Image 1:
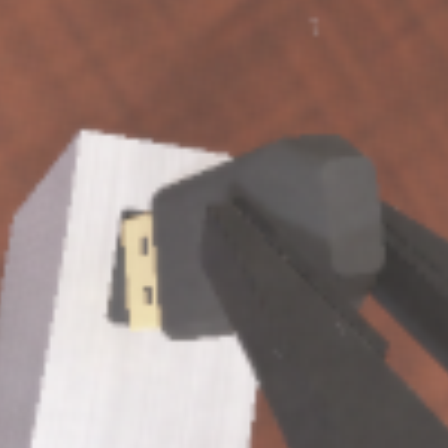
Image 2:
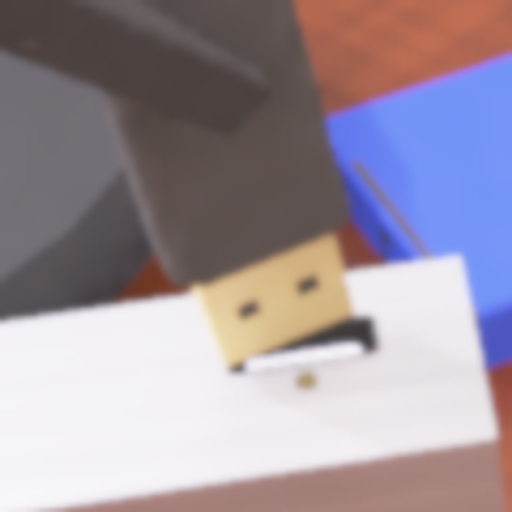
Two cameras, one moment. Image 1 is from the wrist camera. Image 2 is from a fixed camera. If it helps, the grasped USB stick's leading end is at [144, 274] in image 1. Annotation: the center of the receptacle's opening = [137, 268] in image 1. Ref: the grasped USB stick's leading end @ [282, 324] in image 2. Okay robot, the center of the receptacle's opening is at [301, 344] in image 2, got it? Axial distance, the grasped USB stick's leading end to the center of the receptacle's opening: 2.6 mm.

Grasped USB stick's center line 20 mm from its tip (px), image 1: [226, 252]
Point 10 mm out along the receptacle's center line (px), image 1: [163, 246]
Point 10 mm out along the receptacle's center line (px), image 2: [286, 252]
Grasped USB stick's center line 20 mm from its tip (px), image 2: [231, 161]
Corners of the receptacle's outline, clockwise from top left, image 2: [226, 336], [370, 315], [376, 351], [230, 373]
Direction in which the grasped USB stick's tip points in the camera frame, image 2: [0.09, 0.65, 0.76]
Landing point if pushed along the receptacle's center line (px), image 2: [286, 347]
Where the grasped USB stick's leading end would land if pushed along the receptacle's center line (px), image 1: [137, 279]
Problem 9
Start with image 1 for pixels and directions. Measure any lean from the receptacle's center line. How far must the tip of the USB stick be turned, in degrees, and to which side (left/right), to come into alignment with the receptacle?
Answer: 7 degrees, right
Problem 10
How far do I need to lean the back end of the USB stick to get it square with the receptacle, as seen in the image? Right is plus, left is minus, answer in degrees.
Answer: -7°
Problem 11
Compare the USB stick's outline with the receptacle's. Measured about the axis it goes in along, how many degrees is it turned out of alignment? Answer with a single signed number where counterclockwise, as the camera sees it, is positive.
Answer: +15 degrees
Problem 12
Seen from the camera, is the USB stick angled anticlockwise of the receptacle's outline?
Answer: Yes
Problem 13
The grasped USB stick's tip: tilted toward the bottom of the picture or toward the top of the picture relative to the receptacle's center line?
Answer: Up
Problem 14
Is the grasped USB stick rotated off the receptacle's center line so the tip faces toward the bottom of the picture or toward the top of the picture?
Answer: Up
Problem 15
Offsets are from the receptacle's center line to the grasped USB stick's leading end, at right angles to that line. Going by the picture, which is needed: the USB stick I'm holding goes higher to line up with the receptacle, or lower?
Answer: higher
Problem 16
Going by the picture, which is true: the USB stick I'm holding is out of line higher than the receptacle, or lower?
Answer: lower
